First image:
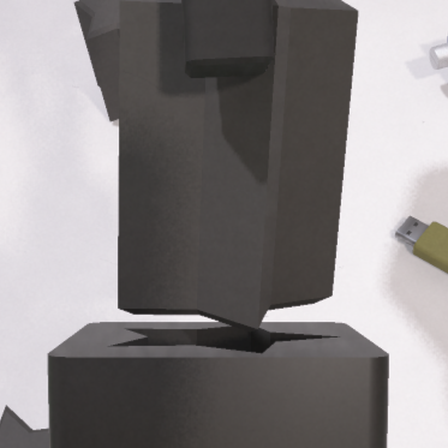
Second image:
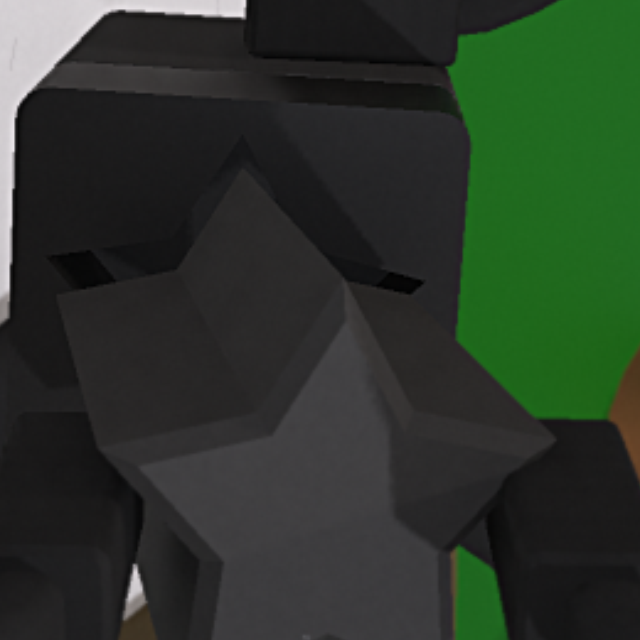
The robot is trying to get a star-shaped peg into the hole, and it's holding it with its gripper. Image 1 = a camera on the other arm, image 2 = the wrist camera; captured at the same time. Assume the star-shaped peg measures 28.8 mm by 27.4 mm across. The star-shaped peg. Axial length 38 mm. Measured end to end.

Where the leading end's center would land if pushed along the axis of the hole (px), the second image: (234, 328)
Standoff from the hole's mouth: 4.9 mm
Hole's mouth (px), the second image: (231, 328)
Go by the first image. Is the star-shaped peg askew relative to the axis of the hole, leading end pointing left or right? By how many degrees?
Left, 3°
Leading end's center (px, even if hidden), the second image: (231, 347)
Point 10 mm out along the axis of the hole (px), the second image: (223, 367)
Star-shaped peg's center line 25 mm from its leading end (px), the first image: (226, 105)
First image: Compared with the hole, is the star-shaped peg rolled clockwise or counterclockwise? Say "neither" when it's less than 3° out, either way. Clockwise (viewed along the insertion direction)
neither
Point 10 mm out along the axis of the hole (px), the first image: (216, 261)
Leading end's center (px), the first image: (216, 300)
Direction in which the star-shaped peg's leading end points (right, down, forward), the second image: [-0.20, -0.14, 0.97]
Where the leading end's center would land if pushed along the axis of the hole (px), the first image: (216, 336)
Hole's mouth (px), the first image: (216, 336)
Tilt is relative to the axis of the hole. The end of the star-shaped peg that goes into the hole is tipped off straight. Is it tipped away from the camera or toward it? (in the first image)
away
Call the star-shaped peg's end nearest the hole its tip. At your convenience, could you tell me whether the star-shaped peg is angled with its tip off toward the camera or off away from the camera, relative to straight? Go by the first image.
Away
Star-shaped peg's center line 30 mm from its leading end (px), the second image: (307, 479)
